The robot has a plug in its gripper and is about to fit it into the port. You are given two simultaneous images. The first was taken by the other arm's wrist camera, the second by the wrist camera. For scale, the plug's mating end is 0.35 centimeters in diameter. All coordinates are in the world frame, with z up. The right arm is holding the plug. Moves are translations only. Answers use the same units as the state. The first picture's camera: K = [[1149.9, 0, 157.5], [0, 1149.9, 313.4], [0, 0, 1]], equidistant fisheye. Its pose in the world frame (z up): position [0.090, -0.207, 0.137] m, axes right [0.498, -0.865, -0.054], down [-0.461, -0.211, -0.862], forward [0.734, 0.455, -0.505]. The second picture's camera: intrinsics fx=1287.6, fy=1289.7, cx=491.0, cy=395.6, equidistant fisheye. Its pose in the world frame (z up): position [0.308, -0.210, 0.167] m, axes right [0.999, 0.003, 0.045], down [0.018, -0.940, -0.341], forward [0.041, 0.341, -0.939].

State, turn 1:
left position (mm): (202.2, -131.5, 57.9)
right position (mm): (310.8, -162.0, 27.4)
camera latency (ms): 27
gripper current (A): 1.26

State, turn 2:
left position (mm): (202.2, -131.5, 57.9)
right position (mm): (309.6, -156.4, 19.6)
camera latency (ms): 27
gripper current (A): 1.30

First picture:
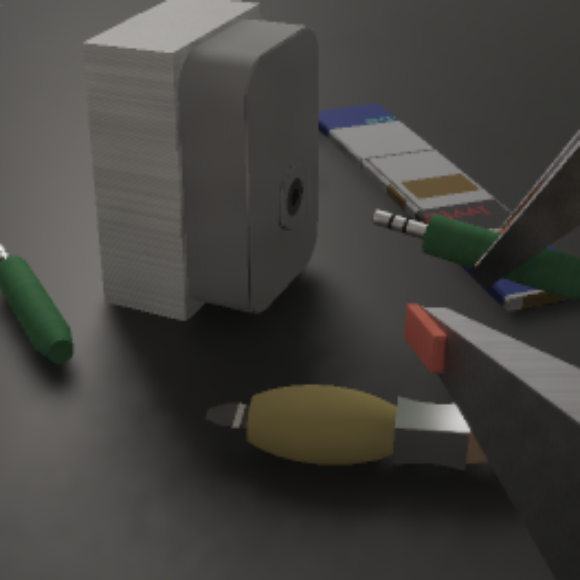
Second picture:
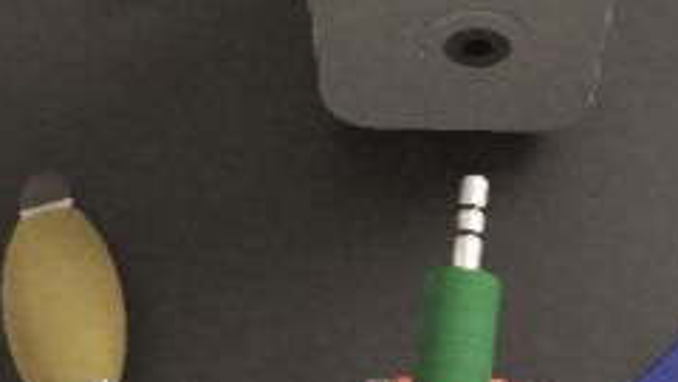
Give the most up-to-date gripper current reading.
1.30 A
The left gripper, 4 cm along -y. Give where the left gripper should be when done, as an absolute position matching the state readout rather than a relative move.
(202.2, -171.5, 57.9)
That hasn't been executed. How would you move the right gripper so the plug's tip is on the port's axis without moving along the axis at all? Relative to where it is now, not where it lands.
(0.1, 0.0, 1.0)
